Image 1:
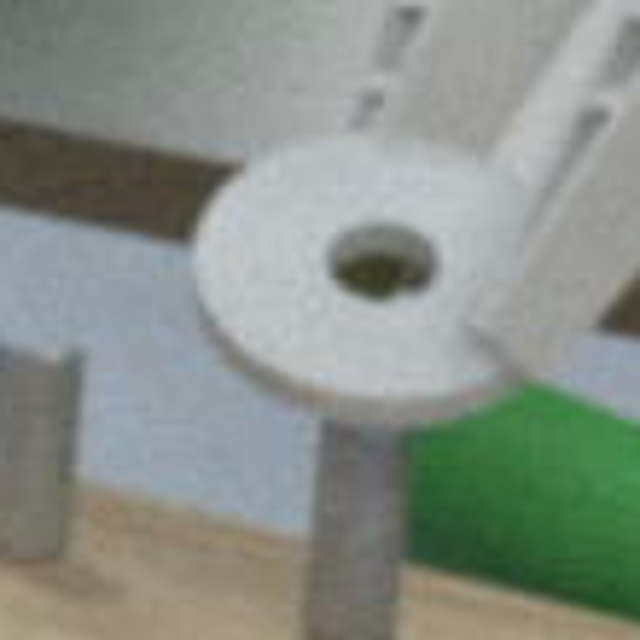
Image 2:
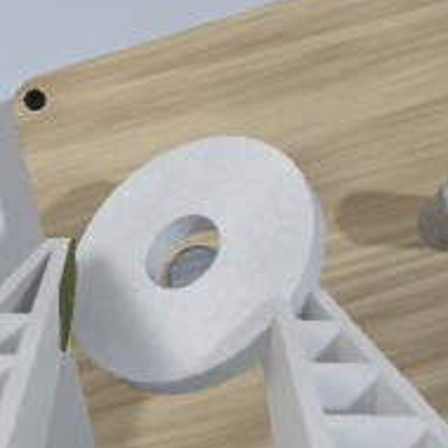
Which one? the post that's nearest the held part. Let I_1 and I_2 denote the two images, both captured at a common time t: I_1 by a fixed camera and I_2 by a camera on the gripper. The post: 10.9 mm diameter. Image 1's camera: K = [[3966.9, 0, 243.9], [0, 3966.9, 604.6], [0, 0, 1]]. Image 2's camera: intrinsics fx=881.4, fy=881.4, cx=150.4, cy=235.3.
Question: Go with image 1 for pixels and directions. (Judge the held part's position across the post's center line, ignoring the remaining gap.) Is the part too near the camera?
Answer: No
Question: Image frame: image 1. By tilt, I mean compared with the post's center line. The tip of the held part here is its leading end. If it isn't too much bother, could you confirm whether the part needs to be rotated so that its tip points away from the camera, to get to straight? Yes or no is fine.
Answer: No
